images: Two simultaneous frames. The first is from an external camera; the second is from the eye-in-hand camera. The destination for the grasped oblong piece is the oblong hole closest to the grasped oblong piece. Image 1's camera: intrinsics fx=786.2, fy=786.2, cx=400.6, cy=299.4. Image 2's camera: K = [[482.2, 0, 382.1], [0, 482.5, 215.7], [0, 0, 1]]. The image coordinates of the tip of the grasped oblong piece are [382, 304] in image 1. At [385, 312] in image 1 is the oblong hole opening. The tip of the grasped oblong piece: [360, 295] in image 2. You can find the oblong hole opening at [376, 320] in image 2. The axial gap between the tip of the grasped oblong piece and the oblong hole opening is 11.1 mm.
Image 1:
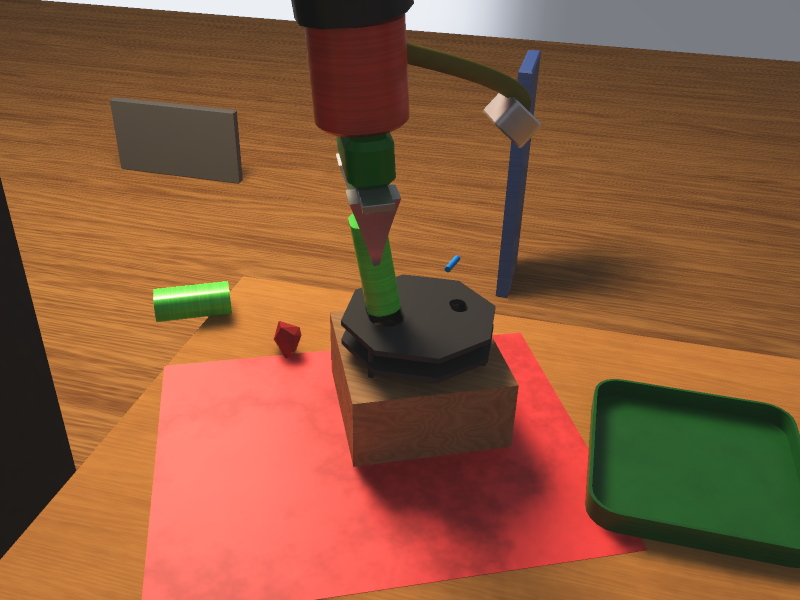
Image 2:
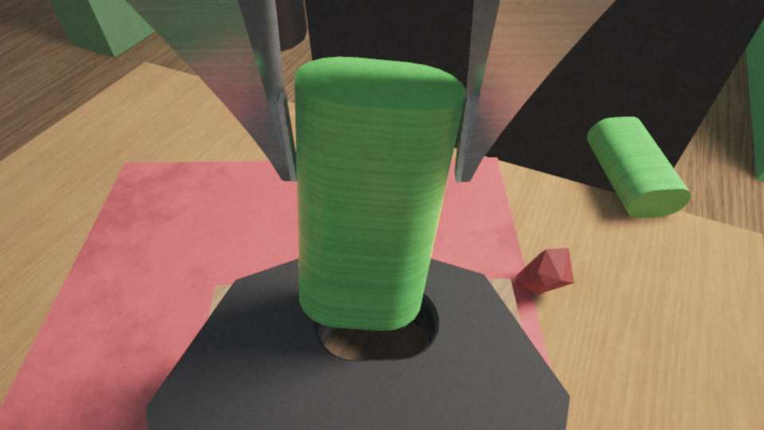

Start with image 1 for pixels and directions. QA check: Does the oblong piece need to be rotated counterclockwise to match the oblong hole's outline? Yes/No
Yes
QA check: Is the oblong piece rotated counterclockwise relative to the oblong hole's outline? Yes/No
No
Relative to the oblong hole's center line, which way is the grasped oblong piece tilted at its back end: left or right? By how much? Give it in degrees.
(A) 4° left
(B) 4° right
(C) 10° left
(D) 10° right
C
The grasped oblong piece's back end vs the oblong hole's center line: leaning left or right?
Left
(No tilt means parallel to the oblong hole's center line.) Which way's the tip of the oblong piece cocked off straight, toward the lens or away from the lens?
Toward
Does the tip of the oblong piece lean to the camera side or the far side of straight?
It leans to the camera side, by 4°.
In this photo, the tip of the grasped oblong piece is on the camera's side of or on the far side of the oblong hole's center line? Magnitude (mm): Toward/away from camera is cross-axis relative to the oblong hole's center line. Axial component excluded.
Camera's side, 5.6 mm
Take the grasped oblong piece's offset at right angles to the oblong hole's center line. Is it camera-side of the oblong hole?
Yes.
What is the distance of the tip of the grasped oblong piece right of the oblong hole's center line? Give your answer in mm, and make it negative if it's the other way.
-1.8
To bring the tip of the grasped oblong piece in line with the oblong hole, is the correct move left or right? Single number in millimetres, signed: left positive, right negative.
-1.8
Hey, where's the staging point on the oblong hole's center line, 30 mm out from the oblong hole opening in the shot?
[385, 280]
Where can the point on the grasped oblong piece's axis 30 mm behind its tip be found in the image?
[376, 270]
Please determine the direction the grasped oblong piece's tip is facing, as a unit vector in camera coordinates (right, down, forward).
[0.16, 0.88, 0.46]
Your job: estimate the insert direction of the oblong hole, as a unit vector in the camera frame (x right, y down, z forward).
[-0.02, 0.85, 0.52]
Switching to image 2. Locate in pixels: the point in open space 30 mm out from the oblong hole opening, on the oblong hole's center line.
[375, 269]
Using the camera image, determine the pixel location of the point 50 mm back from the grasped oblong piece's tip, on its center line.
[372, 169]
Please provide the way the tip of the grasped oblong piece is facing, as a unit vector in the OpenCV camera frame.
[-0.09, 0.78, 0.62]
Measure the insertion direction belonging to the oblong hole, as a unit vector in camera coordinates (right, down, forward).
[0.01, 0.66, 0.75]
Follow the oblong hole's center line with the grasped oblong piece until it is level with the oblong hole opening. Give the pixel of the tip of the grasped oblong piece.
[361, 313]
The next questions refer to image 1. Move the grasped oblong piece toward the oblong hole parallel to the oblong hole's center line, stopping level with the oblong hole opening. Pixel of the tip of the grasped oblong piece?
[382, 315]
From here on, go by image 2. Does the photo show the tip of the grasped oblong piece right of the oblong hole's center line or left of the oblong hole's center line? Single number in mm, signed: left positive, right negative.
5.0
